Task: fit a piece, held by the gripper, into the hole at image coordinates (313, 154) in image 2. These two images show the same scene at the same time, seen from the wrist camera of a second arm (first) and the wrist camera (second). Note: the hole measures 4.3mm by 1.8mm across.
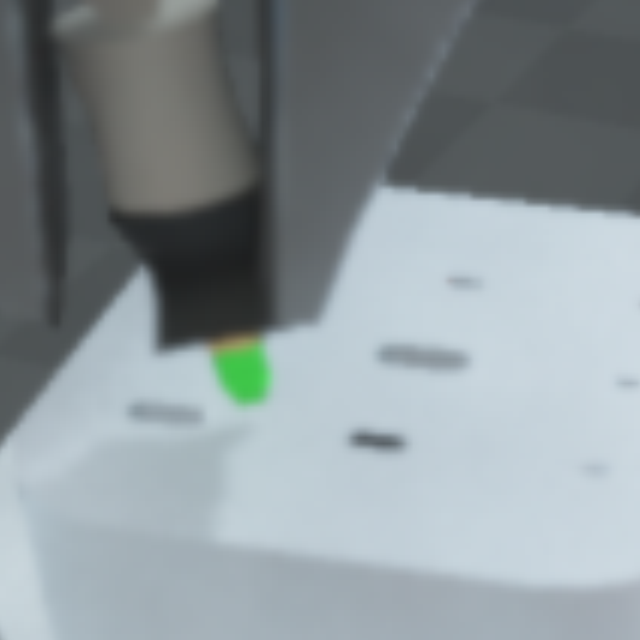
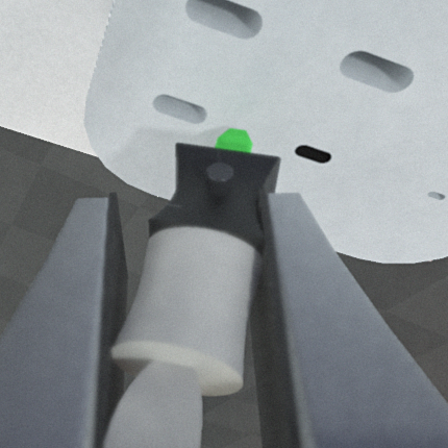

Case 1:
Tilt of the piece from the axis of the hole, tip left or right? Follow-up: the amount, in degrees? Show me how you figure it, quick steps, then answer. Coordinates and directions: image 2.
Tip at (237, 131)
30 mm back along its center line: (169, 388)
If it were straight, that would be at (225, 399)
The difference has a component of 54.5 px left
At about 13.28 px/mm, that's 54.5 / 13.28 = 4.1 mm
Its back end leans asin(4.1 / 30) = 8° that way, so its tip points right
=> 8 deg right

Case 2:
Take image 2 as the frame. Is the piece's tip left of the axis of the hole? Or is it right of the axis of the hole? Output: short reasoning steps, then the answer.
Tip at (237, 131), hole at (313, 154)
Gap along the axis ≈ 1.4 mm
Pushed straight in, it lands at (237, 122)
Its miss has a component of 74.9 px left
Scale that way ≈ 9.55 px/mm
Offset = 74.9 / 9.55 = 7.8 mm
=> Left

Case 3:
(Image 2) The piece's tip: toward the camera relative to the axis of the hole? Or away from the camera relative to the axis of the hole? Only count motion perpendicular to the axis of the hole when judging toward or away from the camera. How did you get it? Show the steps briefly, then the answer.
Image 2: tip at (237, 131), hole at (313, 154)
Image 1: tip at (252, 402), hole at (377, 441)
Let g be the gap along the axis, d the offset away from image 2's camera, and s the offset to the right in image 2
s ≈ -7.8 mm
In image 2 it looks -3.2 mm out along the axis: 0.69 g + 0.73 d + 0.06 s = -3.2
In image 1 it looks 3.3 mm out along the axis: 0.83 g - 0.55 d + 0.08 s = 3.3
Solving: g = 1.4 mm, d = -5.0 mm
=> Toward

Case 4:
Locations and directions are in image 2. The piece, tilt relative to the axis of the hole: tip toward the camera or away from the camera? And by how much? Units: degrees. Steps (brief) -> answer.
If it were straight, the piece would be seen about 41° from end-on
It's seen about 40° from end-on
Its back end leans 41 - 40 = 1° toward the camera, so its tip points away from the camera
=> 1 deg away

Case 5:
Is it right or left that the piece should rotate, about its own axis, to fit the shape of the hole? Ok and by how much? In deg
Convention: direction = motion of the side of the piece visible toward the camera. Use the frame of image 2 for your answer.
21 deg right

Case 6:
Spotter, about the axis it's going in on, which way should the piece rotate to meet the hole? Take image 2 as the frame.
Clockwise

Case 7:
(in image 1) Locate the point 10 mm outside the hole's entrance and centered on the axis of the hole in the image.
(366, 316)

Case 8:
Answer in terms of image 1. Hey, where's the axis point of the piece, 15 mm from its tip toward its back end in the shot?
(194, 211)

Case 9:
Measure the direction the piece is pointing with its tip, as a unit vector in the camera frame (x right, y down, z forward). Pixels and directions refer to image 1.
[0.12, 0.73, 0.67]

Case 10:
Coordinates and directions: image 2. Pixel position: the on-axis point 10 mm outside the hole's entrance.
(317, 223)

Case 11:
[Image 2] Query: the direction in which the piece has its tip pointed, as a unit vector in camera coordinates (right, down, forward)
[0.27, -0.77, 0.58]

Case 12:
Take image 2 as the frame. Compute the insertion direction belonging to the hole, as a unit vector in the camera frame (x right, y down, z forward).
[0.13, -0.80, 0.59]

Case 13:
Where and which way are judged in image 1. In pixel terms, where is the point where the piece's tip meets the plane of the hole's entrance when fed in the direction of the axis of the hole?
(255, 419)

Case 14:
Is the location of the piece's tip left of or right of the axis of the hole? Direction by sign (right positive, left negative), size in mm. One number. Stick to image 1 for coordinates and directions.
-8.3
